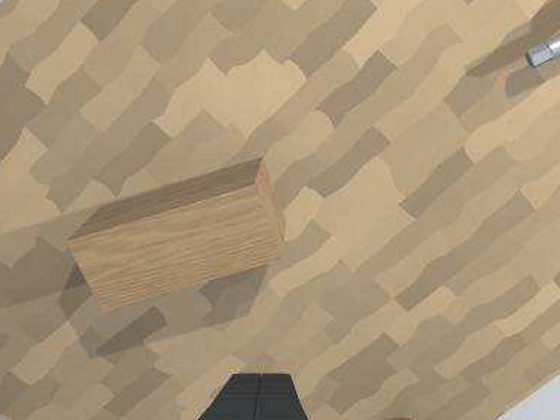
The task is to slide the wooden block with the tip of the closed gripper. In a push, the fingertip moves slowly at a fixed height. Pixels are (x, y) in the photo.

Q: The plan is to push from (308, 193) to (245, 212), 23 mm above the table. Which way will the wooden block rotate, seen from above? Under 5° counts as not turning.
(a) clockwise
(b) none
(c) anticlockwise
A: b
